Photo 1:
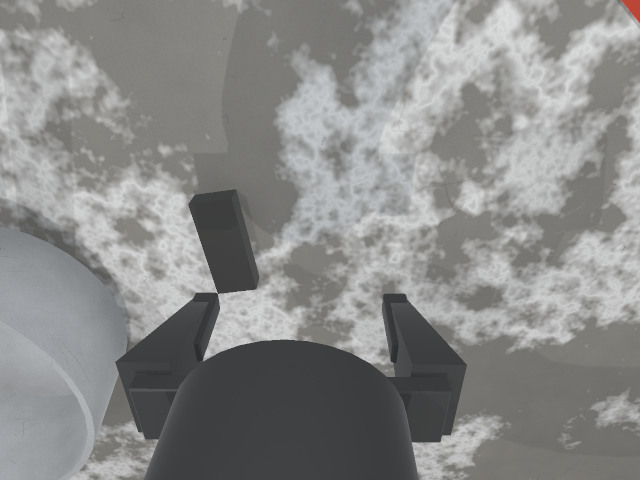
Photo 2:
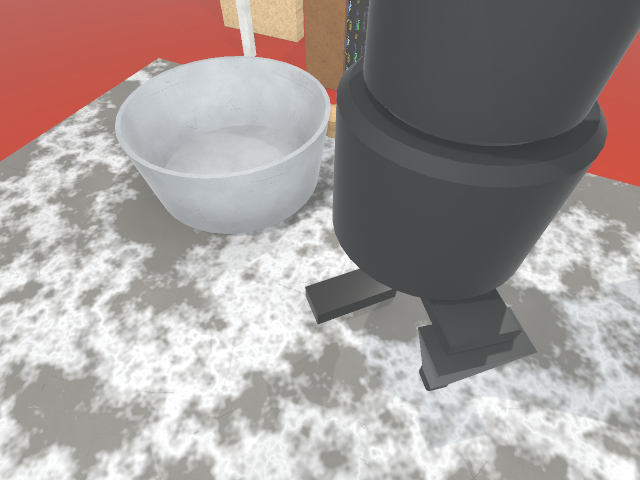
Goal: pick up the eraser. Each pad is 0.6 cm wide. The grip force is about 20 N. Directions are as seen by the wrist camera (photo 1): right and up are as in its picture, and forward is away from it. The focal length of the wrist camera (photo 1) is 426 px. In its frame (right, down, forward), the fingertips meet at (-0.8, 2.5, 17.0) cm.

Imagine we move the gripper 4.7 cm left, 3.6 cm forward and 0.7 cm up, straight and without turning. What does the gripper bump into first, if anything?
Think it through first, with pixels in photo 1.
Path of the gripper's tip: (300, 301) to (207, 275)
Height above the table: 6.5 cm to 3.1 cm
Nothing is in the way.
Answer: Nothing

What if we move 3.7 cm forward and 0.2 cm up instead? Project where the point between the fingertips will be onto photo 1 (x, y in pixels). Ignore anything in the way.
(304, 286)
